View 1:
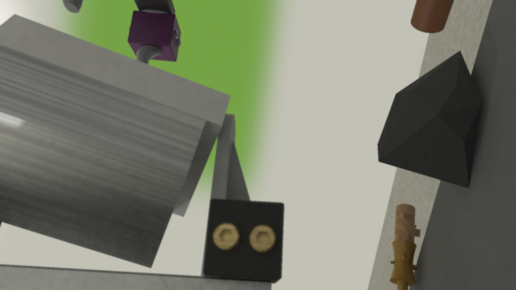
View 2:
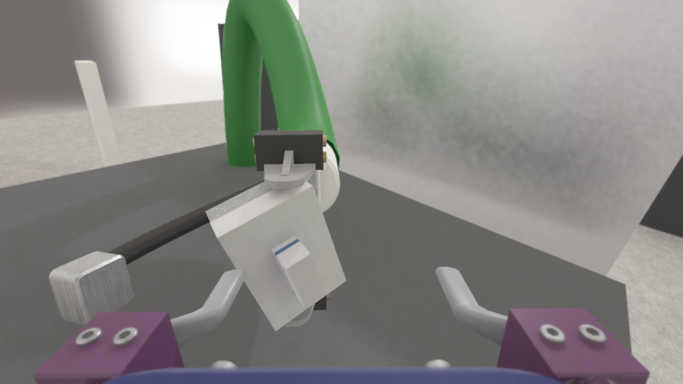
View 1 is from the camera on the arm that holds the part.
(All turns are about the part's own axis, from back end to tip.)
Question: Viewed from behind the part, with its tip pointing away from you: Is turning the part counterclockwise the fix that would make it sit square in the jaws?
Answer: Yes
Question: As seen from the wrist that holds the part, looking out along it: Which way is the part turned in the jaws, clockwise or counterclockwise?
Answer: Clockwise
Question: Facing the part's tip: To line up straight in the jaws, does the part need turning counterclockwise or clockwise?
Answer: Clockwise
